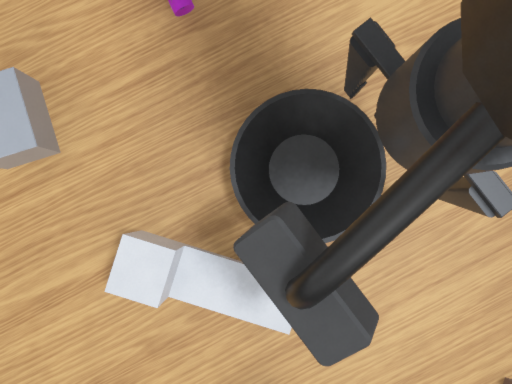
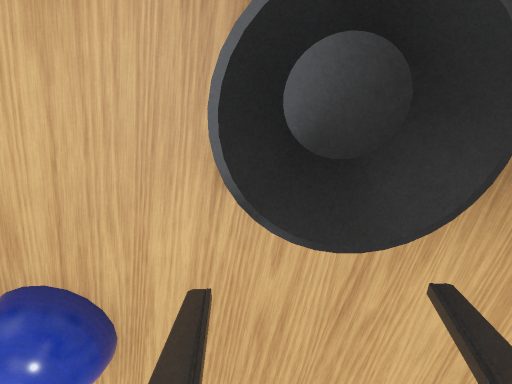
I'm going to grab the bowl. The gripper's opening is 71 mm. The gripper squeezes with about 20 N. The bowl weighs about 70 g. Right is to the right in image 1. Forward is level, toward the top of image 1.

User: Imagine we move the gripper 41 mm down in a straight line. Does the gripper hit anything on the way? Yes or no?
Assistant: Yes
